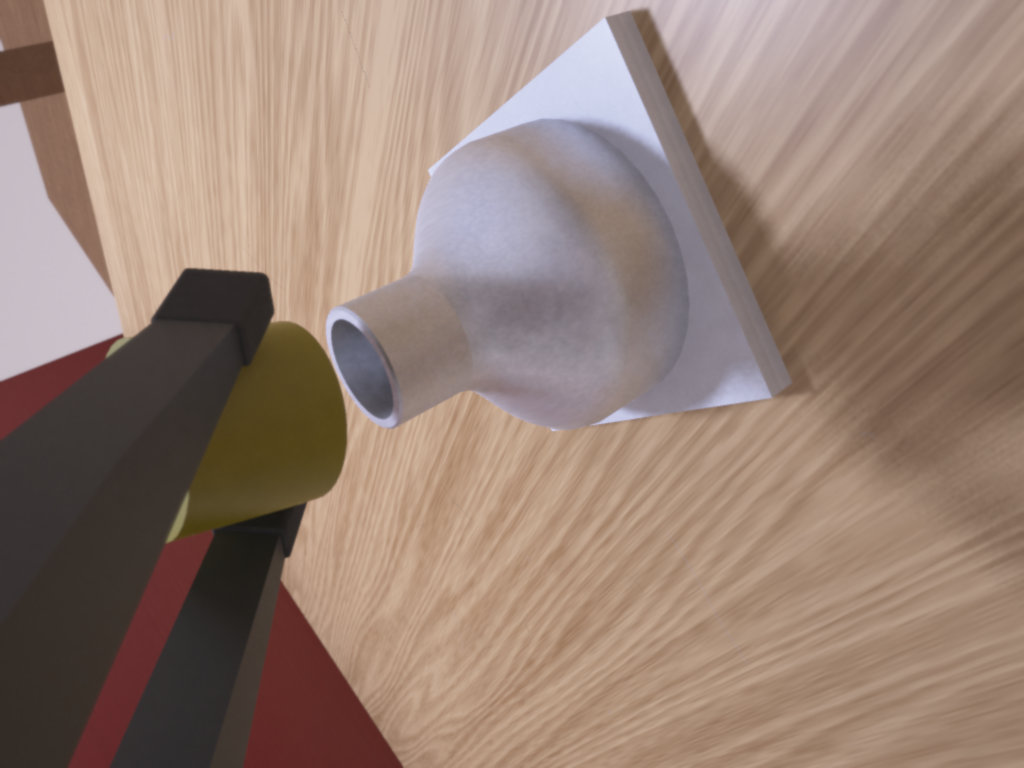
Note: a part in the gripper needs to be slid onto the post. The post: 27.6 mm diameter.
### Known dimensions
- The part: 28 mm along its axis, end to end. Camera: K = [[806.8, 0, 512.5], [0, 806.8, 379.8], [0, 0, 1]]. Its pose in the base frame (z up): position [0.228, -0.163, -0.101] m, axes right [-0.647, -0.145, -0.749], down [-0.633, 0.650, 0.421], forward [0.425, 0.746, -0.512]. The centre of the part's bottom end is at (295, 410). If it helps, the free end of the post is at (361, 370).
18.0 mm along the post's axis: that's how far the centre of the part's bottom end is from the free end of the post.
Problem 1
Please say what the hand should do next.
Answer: Tilt the part's tail end 14 degrees down in the image and 14 degrees away from the camera, pivoting on its leading end. Move the part 1.5 mm up in the image and 6.7 mm away from the camera. Then push it straight on.
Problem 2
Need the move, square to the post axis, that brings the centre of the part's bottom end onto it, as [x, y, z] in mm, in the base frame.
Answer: [5.1, 4.6, 0.0]
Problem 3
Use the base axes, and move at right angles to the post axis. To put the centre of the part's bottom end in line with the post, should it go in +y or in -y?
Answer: +y
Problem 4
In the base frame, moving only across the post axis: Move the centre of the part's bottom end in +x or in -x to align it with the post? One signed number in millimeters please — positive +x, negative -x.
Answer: +5.1
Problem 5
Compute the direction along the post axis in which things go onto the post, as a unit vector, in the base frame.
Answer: [0.00, 0.00, -1.00]
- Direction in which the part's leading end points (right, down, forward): [0.69, -0.15, 0.71]
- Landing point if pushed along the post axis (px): (375, 370)
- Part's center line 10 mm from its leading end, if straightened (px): (246, 435)
